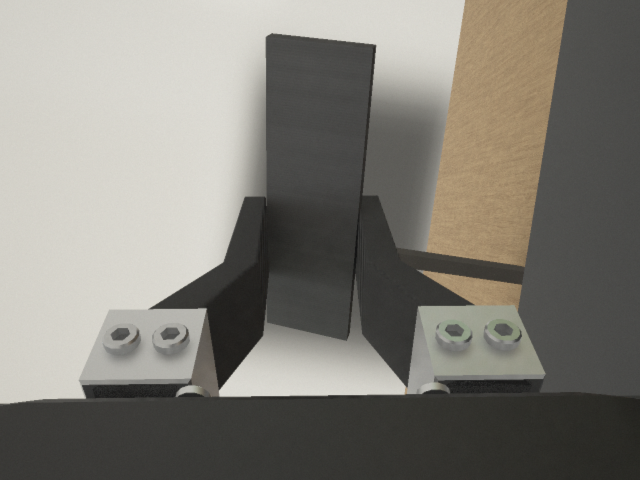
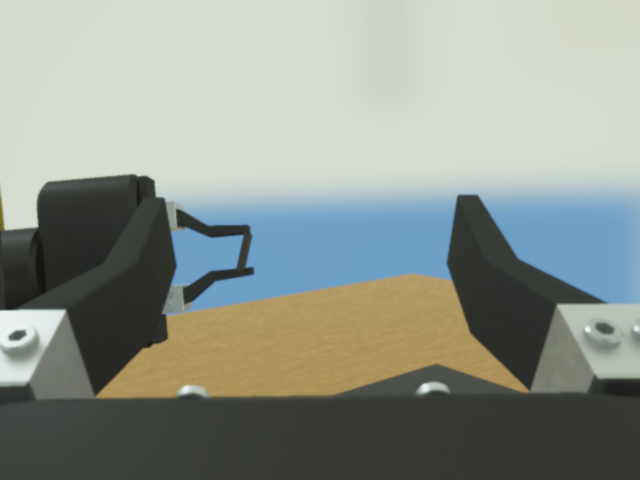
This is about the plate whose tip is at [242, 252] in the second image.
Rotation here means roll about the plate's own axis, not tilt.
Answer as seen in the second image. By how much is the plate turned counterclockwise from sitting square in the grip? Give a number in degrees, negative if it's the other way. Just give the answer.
-17

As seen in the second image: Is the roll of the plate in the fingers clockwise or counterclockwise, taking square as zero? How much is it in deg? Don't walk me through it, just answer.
Clockwise, 17 deg

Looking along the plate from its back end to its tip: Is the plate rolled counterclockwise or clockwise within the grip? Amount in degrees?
Counterclockwise, 17 deg

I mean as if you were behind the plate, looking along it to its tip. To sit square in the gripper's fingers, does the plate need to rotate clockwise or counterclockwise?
Clockwise
